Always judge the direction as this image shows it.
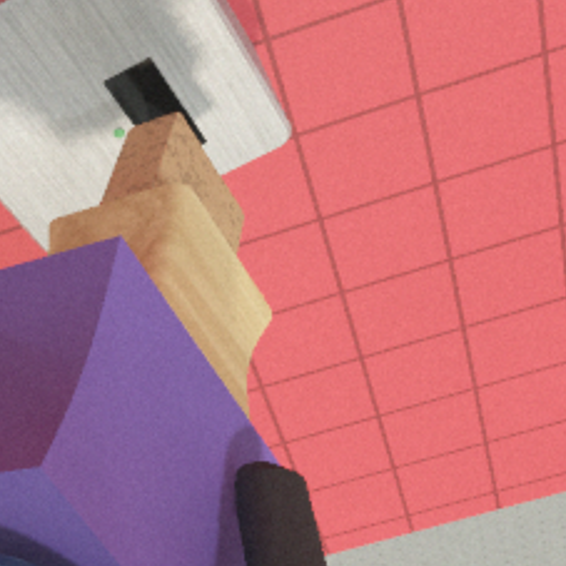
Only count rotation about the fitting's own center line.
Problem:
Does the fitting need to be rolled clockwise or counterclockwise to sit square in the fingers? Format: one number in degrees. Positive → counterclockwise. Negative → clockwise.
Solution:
-32
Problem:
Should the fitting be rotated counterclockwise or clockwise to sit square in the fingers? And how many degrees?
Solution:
Clockwise, 32°
